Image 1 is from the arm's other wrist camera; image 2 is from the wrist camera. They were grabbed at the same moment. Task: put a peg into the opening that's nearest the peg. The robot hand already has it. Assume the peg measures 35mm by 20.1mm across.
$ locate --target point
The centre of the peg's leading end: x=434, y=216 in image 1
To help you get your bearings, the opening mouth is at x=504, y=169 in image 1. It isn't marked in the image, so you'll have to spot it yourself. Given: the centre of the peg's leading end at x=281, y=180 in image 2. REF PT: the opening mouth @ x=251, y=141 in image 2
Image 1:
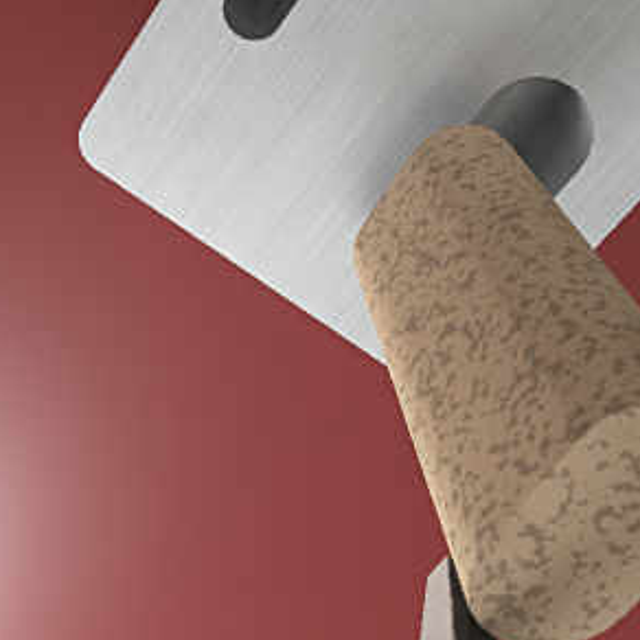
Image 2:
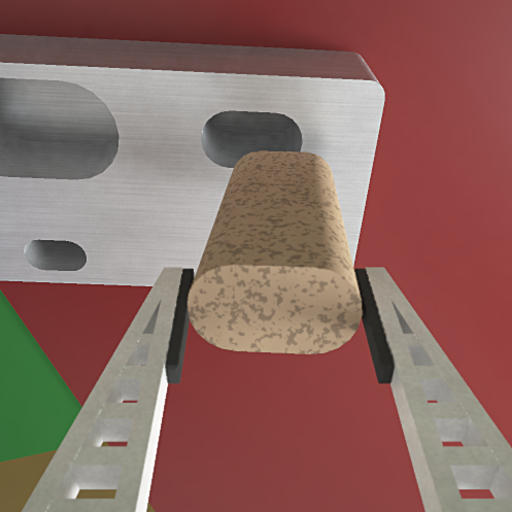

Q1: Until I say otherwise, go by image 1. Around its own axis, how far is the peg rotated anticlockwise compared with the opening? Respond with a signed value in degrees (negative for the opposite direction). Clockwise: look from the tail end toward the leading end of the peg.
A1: 3

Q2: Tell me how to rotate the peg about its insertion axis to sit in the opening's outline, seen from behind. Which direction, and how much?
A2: Clockwise, 3 degrees

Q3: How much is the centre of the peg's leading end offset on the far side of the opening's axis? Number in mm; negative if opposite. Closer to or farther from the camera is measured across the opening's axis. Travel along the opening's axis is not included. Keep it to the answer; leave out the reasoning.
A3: 0.5

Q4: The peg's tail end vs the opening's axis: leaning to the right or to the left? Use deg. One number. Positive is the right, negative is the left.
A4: 8

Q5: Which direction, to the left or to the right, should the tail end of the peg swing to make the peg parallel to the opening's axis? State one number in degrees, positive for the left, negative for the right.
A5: 8

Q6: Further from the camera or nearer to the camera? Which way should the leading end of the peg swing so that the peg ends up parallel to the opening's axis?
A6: Further

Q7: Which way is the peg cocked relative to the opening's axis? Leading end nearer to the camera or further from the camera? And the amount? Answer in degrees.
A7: Nearer, 4°
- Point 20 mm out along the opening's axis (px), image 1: x=516, y=208
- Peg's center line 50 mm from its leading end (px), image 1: x=509, y=357
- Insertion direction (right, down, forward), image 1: [0.08, -0.48, 0.87]
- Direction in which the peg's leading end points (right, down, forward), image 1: [-0.08, -0.50, 0.86]
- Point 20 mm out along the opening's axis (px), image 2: x=251, y=164
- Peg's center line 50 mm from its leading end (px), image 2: x=278, y=236
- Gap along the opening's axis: 13.9 mm
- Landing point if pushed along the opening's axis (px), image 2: x=280, y=163
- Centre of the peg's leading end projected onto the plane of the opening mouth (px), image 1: x=431, y=189

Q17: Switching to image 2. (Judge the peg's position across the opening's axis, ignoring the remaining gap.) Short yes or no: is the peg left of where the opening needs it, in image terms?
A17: No

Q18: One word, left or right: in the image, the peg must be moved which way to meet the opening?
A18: left
